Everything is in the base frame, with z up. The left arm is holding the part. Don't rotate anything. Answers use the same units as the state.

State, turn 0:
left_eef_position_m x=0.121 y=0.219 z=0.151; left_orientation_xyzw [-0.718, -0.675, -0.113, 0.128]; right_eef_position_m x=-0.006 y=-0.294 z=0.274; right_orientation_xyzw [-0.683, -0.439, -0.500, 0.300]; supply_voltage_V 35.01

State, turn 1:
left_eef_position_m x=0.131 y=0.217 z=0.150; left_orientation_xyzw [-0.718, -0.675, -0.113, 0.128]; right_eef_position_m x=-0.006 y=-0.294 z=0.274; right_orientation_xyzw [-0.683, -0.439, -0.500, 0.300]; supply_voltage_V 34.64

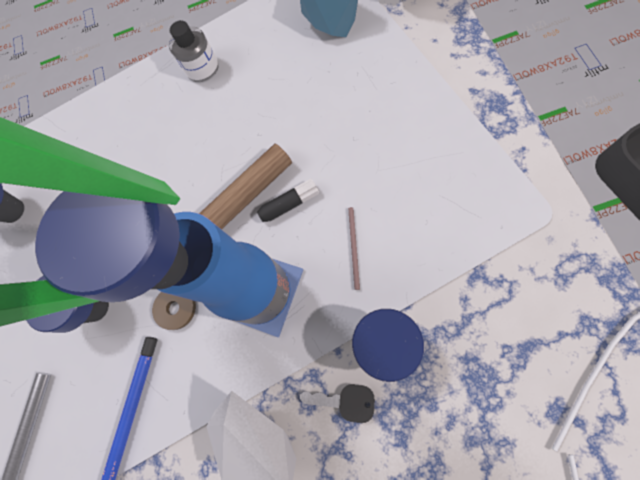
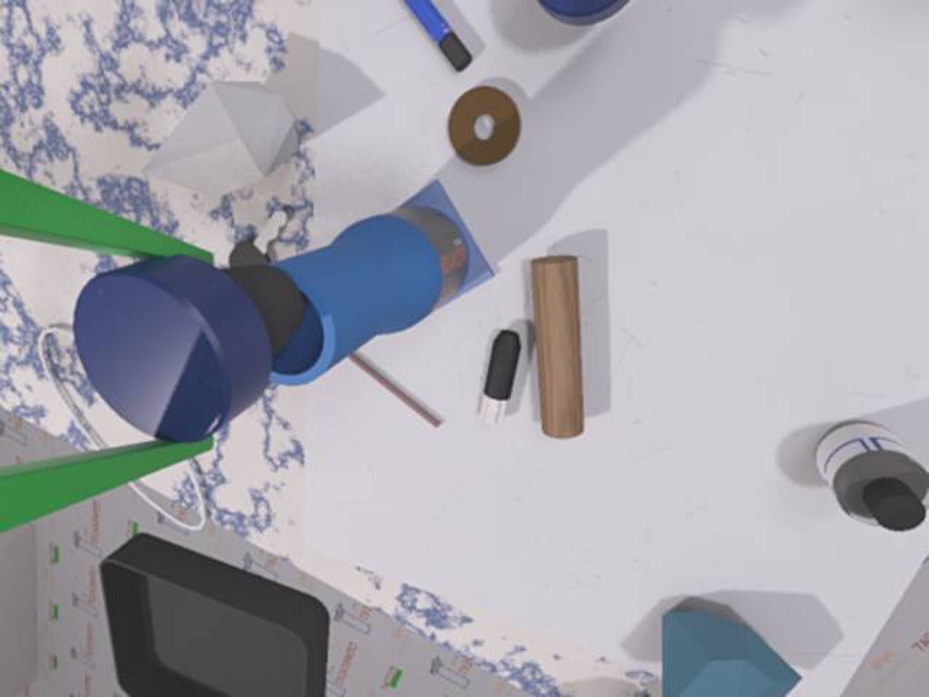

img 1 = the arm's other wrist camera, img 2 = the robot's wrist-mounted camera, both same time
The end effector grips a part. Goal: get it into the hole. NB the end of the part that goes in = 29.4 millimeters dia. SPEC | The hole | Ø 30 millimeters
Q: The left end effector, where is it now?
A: x=0.131 y=0.217 z=0.150
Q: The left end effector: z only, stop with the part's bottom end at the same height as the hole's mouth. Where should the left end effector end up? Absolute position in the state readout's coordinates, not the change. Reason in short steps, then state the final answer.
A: Now at x=0.131 y=0.217 z=0.150
Move by x=0.000 y=0.000 z=-0.002
x: 0.131 + 0.000 = 0.131
y: 0.217 + 0.000 = 0.217
z: 0.150 - 0.002 = 0.148
Final answer: x=0.131 y=0.217 z=0.148
